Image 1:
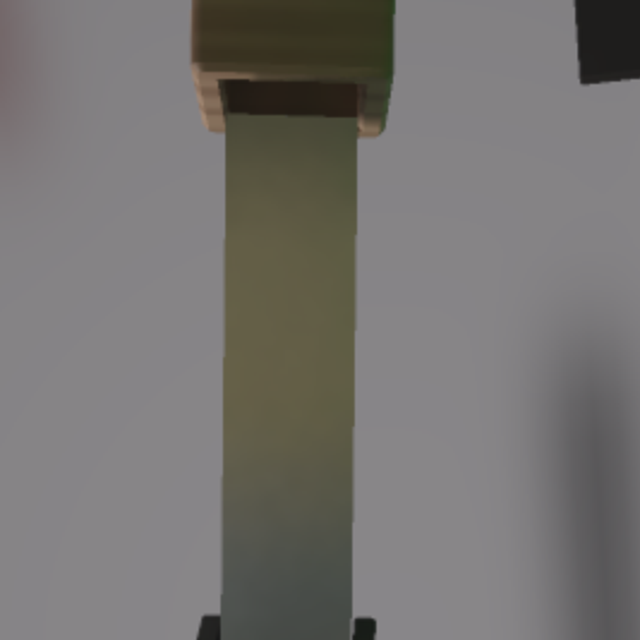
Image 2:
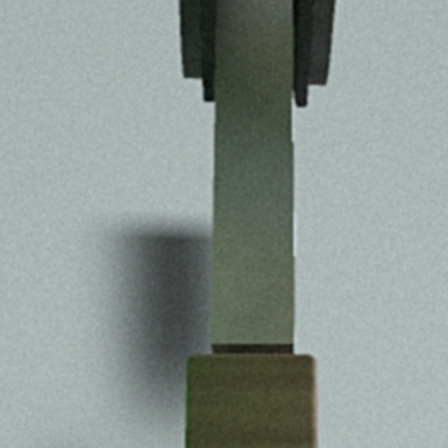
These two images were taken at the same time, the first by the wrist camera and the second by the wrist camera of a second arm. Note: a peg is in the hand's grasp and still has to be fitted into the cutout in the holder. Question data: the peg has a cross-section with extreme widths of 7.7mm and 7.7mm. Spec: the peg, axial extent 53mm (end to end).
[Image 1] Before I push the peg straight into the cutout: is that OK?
Yes. It's lined up and straight, so slide it straight in.
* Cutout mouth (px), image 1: (293, 106)
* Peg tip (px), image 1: (292, 136)
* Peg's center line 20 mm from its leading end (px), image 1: (289, 464)
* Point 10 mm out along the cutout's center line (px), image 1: (291, 271)
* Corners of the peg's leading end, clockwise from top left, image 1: (225, 113), (358, 117), (353, 157), (232, 154)
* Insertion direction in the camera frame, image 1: [0.01, -1.00, -0.03]
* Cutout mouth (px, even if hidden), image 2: (254, 379)
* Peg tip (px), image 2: (254, 362)
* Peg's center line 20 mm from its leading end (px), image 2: (255, 179)
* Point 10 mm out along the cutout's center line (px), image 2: (255, 285)
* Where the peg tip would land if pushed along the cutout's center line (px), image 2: (254, 379)
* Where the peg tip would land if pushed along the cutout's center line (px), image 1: (293, 106)
